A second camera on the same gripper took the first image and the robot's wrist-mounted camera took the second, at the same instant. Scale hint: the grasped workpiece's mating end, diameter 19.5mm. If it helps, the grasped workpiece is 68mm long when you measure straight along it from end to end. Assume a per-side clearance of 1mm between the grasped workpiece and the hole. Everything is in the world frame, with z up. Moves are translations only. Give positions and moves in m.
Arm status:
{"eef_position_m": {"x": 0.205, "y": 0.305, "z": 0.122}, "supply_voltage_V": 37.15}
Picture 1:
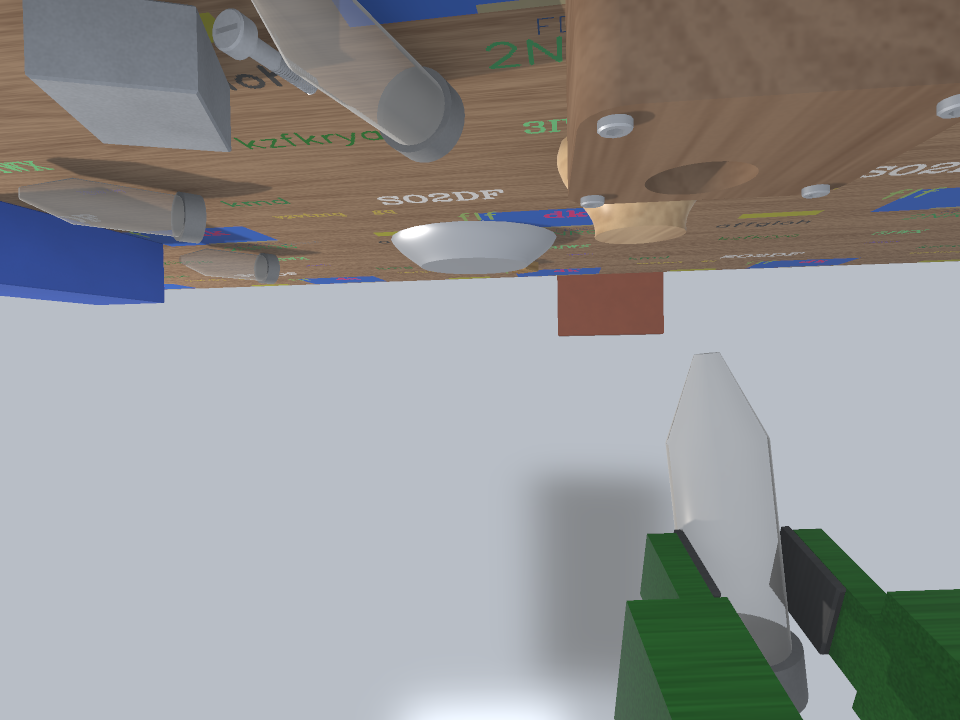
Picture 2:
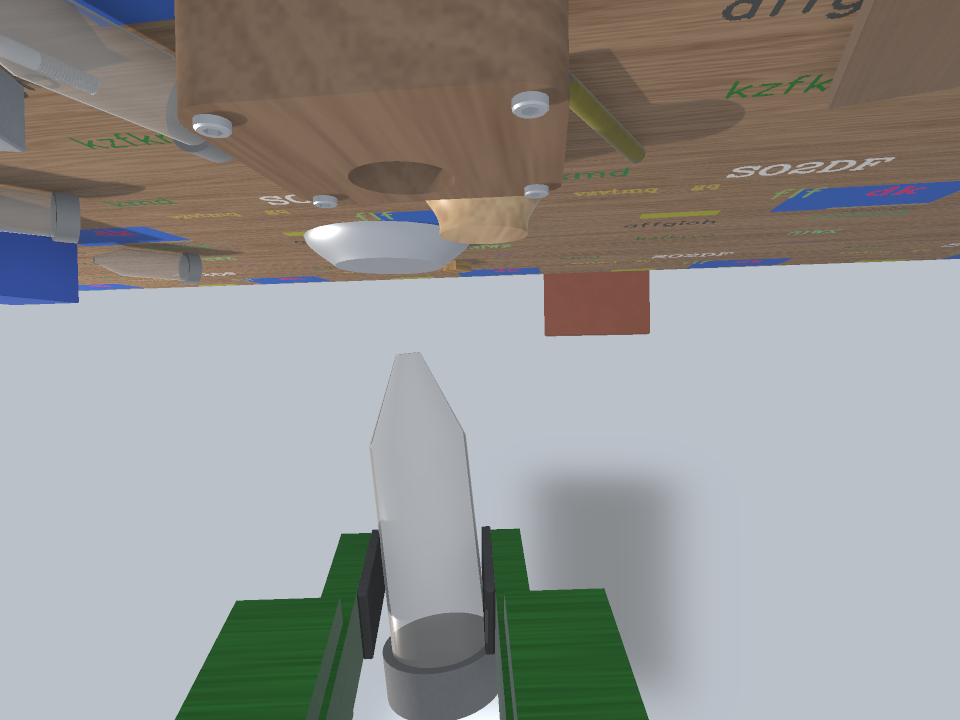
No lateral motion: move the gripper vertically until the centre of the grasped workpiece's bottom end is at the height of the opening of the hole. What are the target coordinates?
{"x": 0.205, "y": 0.305, "z": 0.087}
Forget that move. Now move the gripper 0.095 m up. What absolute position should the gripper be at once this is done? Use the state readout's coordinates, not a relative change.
{"x": 0.205, "y": 0.305, "z": 0.217}
